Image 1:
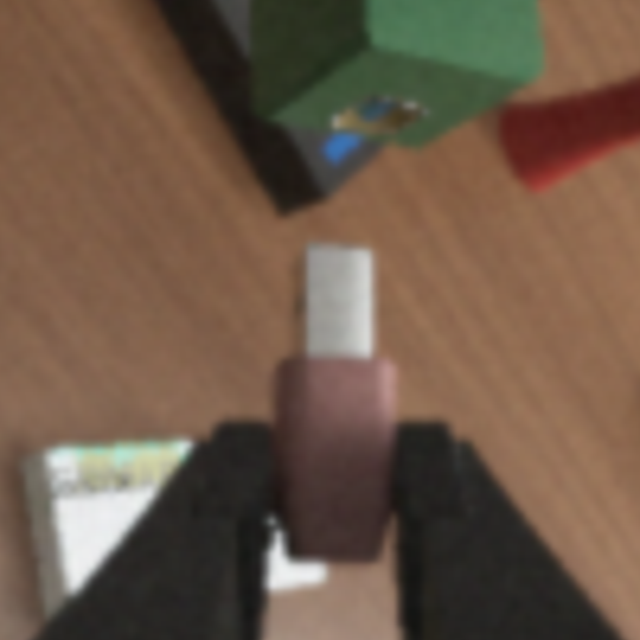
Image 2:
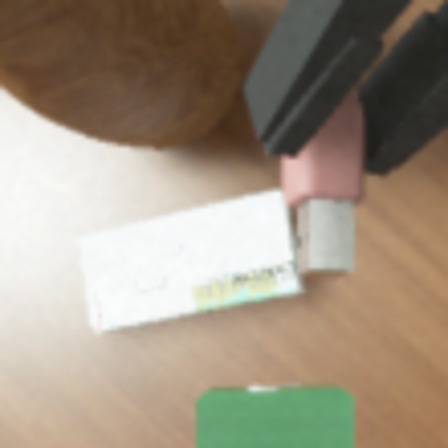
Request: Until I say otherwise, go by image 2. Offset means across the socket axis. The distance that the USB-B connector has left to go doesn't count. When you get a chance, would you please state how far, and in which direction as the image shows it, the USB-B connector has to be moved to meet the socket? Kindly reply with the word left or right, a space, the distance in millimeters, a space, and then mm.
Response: left 8.8 mm
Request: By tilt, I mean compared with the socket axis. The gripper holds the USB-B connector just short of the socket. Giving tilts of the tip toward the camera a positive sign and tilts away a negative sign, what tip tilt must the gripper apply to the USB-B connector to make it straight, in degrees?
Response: -6°
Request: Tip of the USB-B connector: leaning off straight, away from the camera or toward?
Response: Toward
